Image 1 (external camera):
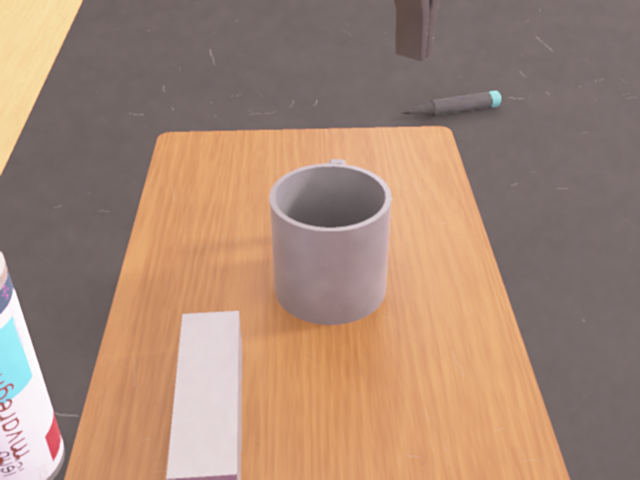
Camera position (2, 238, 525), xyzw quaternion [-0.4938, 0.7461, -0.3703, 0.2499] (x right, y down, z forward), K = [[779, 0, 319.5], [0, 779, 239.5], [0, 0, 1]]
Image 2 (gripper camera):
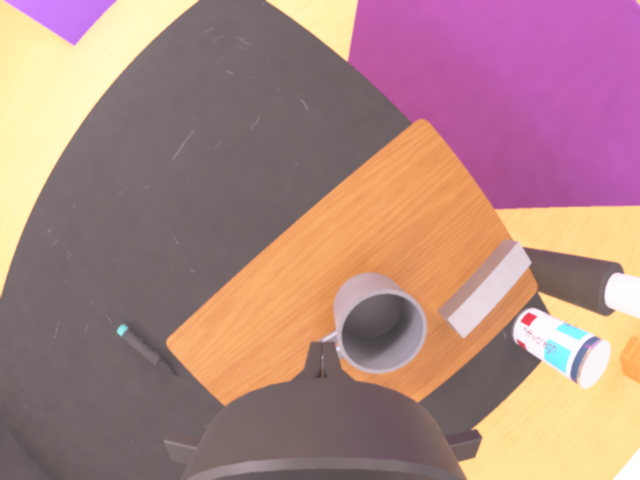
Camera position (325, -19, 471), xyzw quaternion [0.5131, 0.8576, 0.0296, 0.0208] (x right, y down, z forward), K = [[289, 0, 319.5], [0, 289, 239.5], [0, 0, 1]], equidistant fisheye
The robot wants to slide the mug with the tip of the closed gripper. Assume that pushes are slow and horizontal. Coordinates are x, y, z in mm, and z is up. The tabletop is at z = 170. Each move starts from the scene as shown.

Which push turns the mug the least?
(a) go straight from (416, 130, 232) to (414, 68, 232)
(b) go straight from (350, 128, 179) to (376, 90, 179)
(b)

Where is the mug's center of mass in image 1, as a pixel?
(330, 245)

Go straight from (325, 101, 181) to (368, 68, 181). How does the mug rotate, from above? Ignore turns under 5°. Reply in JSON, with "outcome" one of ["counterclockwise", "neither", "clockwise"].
{"outcome": "counterclockwise"}

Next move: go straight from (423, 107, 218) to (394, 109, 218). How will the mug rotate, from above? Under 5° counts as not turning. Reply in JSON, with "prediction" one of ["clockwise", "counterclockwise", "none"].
{"prediction": "counterclockwise"}

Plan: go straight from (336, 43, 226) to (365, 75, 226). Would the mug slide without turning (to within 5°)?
No.

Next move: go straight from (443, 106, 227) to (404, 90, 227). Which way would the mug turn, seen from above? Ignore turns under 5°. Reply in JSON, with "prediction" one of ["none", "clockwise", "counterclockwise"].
{"prediction": "counterclockwise"}

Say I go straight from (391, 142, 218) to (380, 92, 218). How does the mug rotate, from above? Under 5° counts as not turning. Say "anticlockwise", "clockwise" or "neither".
anticlockwise

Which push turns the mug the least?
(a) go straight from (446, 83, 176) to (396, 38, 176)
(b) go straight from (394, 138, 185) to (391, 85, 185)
(b)
